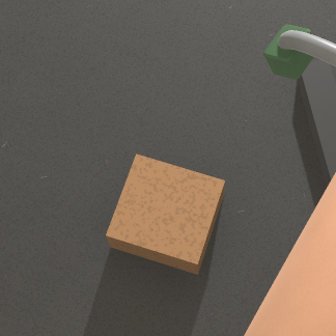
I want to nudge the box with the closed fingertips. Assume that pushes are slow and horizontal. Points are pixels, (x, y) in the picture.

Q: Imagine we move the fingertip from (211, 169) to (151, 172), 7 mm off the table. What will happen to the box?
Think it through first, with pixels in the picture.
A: In the picture, it goes mostly left.
The center of mass is at (167, 214).
The push's line passes above the center of mass.
Pushing left, above the center of mass, turns it counterclockwise.
Answer: It slides, and turns counterclockwise by about 15° (seen from above).
